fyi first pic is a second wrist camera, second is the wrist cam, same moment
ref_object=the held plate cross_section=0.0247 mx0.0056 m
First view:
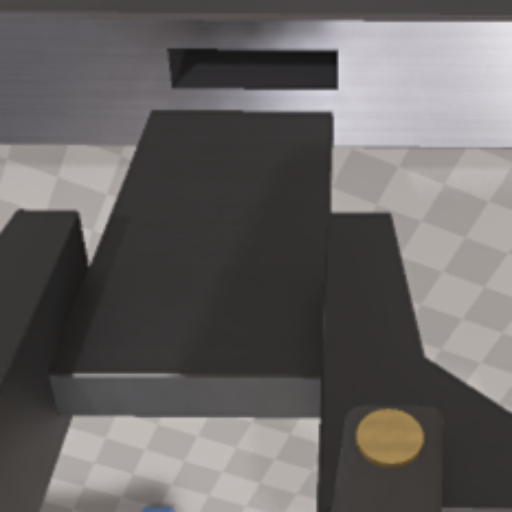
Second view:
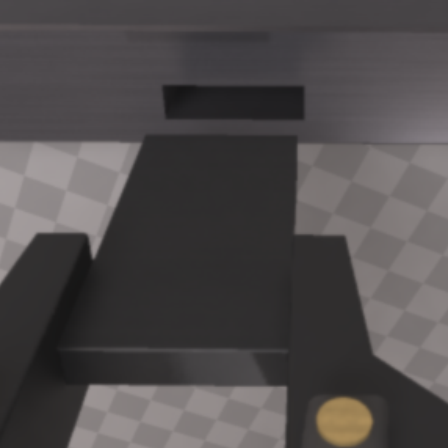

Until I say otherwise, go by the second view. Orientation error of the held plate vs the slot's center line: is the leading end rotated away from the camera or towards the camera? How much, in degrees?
0.0 degrees
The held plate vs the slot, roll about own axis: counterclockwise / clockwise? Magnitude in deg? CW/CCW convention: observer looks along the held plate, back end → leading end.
0.0 degrees
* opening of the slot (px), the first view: x=253, y=69
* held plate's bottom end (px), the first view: x=243, y=127
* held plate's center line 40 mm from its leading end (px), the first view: x=200, y=336
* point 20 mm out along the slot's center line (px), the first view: x=239, y=137
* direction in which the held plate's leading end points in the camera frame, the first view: [0.01, -0.52, 0.86]
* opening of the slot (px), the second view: x=234, y=102
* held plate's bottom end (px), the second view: x=222, y=149
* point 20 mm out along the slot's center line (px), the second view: x=222, y=157
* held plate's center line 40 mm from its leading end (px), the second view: x=186, y=318
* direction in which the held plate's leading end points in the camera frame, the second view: [0.01, -0.52, 0.86]
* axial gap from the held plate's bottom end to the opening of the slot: 1.73 cm
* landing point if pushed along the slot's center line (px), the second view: x=232, y=102
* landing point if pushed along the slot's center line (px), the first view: x=255, y=69
